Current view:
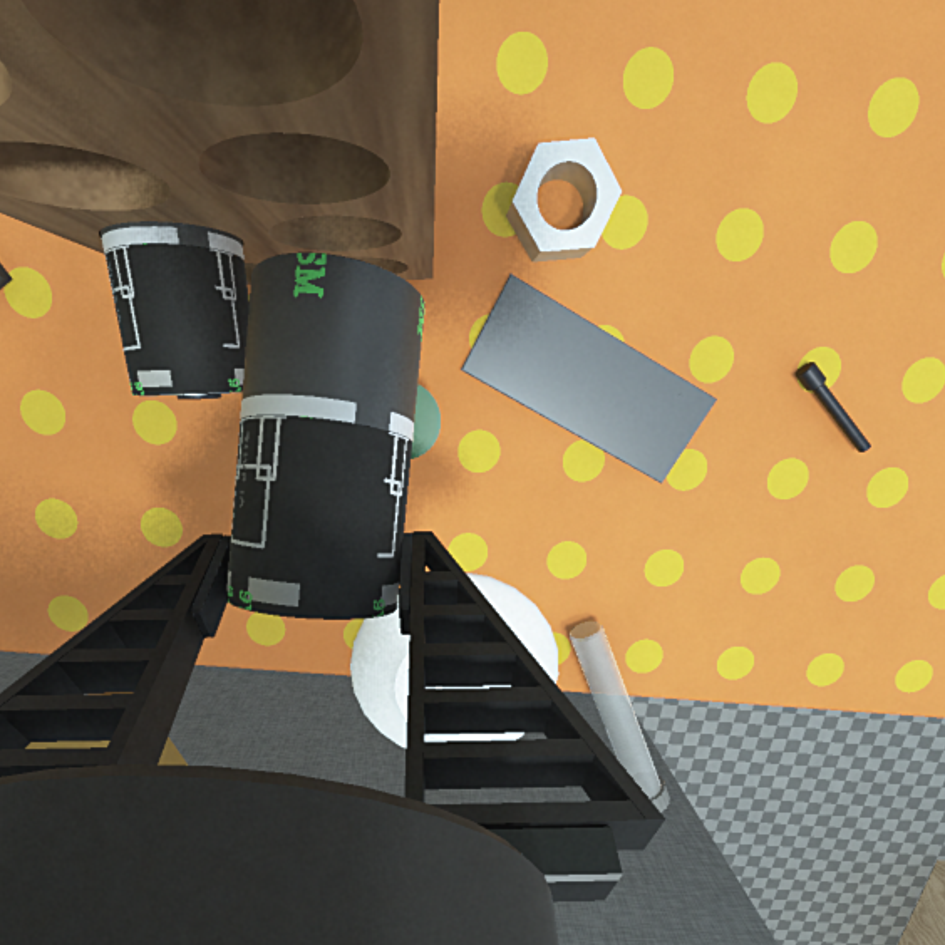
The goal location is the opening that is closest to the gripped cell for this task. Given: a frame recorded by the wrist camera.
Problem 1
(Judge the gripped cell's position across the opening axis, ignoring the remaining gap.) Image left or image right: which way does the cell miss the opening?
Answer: Image right
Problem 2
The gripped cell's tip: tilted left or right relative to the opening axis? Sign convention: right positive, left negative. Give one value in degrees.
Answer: 10
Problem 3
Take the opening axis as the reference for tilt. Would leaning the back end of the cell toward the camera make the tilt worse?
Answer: Yes
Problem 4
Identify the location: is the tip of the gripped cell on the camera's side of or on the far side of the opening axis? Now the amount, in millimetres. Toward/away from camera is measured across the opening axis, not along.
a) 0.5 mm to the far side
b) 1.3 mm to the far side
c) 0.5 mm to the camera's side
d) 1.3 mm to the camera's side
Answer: d
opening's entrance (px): (298, 174)
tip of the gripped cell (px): (341, 294)
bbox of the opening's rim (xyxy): [198, 132, 390, 204]
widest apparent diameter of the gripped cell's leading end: 176 px
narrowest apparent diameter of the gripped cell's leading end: 68 px
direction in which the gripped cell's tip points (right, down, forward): [0.10, -0.99, -0.05]
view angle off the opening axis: 72 degrees
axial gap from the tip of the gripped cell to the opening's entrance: 20.4 mm
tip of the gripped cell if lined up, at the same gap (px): (309, 295)
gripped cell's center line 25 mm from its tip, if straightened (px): (351, 425)
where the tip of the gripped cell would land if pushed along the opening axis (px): (331, 172)
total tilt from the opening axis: 16 degrees
